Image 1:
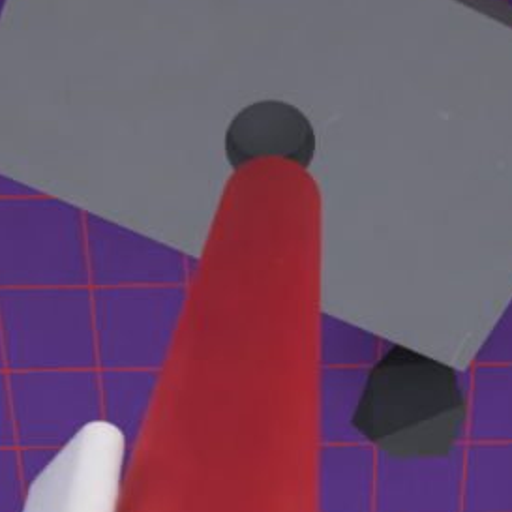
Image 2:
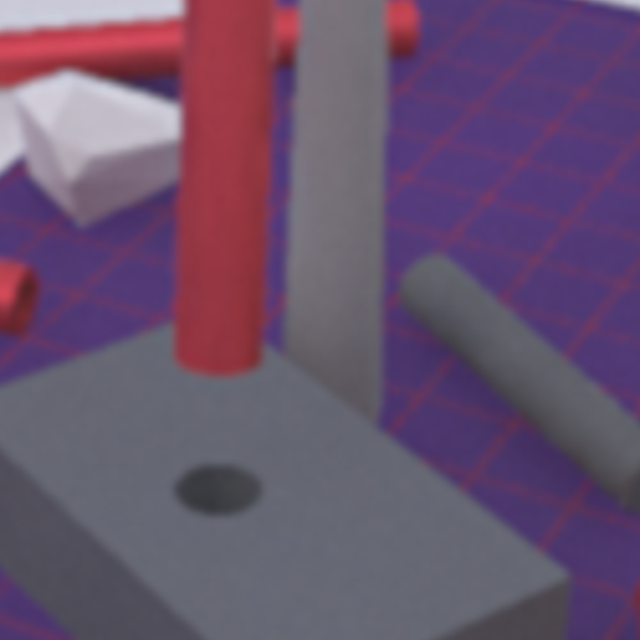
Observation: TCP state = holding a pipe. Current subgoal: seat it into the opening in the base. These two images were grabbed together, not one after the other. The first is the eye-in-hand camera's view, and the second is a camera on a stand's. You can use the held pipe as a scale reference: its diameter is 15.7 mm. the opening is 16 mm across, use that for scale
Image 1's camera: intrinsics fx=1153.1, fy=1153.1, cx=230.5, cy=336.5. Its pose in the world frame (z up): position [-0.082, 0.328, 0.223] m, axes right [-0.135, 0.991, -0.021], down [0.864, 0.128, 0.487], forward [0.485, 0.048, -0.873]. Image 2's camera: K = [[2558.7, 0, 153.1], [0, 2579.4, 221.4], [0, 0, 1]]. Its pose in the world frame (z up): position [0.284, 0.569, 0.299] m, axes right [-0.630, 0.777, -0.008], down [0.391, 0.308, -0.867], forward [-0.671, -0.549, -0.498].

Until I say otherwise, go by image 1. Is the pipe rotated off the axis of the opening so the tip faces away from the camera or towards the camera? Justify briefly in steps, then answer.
Tip at [271, 205]
50 mm back along its center line: [252, 313]
If it were straight, that would be at [275, 370]
The difference has a component of 55.0 px towards the camera
At about 7.5 px/mm, that's 55.0 / 7.5 = 7.3 mm
Its back end leans asin(7.3 / 50) = 8° that way, so its tip points away from the camera
=> away

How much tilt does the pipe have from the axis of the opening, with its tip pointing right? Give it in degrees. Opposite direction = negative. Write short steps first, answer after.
Tip at [271, 205]
50 mm back along its center line: [252, 313]
If it were straight, that would be at [275, 370]
The difference has a component of 21.3 px left
At about 8.61 px/mm, that's 21.3 / 8.61 = 2.5 mm
Its back end leans asin(2.5 / 50) = 3° that way, so its tip points right
=> 3

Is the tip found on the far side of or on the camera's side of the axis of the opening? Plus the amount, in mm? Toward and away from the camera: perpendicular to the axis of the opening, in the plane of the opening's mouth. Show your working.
Image 1: tip at [271, 205], opening at [270, 144]
Image 2: tip at [218, 357], opening at [218, 489]
Let g be the gap along the axis, d the offset away from image 1's camera, and s the offset to the right in image 1
s ≈ -0.1 mm
In image 1 it looks 9.4 mm out along the axis: 0.34 g + 0.94 d = 9.4
In image 2 it looks 22.7 mm out along the axis: 0.81 g - 0.52 d - 0.27 s = 22.7
Solving: g = 27.9 mm, d = -0.1 mm
=> camera's side, 0.1 mm
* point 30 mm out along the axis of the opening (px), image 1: [271, 210]
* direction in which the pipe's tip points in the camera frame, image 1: [0.08, -0.35, 0.93]
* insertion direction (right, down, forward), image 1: [0.02, -0.49, 0.87]
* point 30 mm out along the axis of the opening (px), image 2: [219, 347]
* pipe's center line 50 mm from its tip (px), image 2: [227, 82]
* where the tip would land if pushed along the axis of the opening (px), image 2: [218, 489]
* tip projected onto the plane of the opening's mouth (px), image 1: [269, 144]
